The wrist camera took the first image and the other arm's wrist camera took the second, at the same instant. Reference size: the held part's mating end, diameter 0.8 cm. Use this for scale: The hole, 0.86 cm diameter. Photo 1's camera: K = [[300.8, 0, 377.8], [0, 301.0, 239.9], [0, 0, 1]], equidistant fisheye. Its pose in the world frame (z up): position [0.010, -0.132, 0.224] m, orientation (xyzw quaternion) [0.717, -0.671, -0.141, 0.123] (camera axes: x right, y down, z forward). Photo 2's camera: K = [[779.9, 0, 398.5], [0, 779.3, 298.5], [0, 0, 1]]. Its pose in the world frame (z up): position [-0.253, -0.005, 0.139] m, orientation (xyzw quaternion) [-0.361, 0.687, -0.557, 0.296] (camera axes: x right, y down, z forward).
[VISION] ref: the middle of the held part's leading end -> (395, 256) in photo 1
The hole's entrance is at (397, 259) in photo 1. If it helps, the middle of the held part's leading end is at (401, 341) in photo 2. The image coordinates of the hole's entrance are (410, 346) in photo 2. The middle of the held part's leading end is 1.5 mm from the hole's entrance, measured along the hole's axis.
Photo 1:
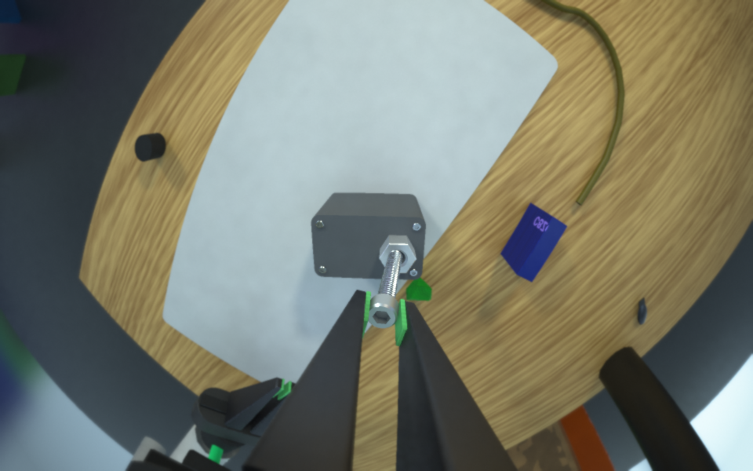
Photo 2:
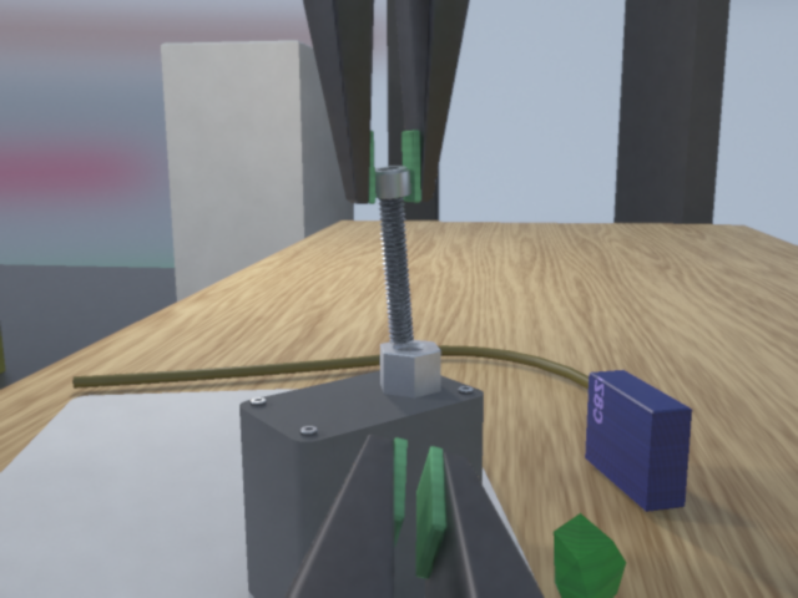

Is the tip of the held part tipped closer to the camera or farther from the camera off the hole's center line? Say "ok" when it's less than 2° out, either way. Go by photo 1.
ok
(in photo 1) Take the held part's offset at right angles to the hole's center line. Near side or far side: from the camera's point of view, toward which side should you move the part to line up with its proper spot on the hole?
Far side
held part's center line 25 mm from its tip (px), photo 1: (390, 279)
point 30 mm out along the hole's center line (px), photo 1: (399, 286)
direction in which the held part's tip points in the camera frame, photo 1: [0.15, -0.39, 0.91]
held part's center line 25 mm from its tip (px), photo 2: (395, 264)
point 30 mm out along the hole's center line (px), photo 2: (409, 252)
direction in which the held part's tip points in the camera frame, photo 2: [0.07, 0.95, 0.29]
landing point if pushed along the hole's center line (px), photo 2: (401, 346)
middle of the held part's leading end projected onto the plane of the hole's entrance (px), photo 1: (395, 255)
